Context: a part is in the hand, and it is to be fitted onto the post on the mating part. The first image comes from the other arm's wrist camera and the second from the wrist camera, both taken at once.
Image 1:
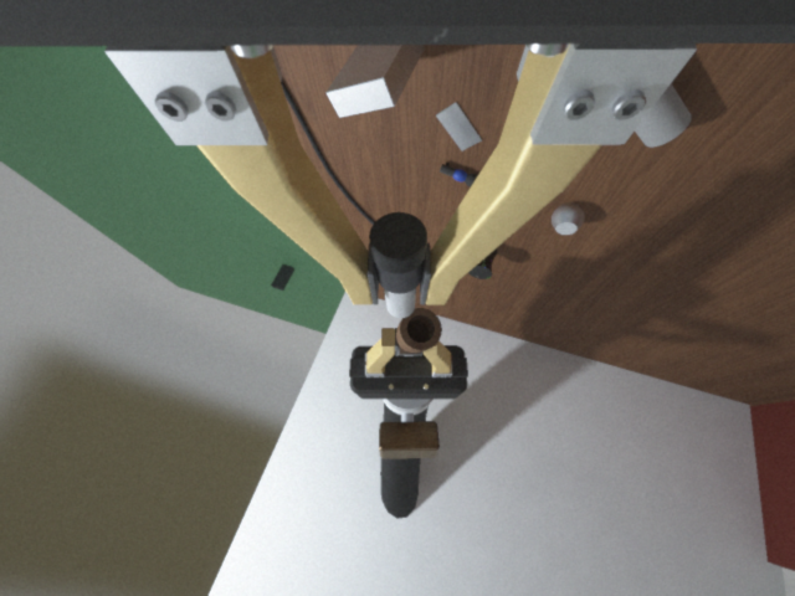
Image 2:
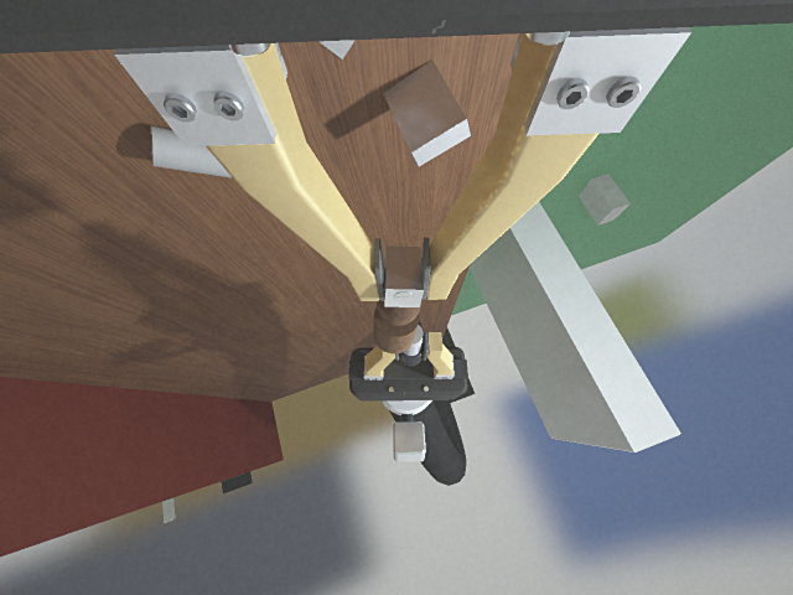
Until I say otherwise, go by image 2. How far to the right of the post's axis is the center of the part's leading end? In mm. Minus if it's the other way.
-11
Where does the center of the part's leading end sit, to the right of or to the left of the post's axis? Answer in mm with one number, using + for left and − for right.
11
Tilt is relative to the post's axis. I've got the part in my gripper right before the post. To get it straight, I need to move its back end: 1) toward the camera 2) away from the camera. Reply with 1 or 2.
1
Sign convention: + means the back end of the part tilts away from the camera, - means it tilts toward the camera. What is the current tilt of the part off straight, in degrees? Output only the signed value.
+10
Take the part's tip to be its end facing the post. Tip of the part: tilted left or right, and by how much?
Left by 6°
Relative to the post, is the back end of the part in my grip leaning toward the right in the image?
Yes
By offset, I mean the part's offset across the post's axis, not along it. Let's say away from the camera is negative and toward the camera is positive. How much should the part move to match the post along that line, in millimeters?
-6 mm
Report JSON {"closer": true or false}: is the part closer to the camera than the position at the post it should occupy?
{"closer": true}
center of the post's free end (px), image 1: x=400, y=304
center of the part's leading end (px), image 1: x=420, y=328
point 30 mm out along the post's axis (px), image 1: x=401, y=324
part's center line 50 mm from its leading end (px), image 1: x=410, y=338
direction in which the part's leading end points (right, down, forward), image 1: [0.08, -0.23, -0.97]
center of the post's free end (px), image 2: x=411, y=333
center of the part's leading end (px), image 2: x=393, y=334
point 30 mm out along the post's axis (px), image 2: x=412, y=317
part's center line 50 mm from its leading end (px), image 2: x=401, y=284
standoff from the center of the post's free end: 19 mm
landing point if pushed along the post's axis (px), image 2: x=395, y=343
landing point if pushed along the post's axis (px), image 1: x=422, y=316
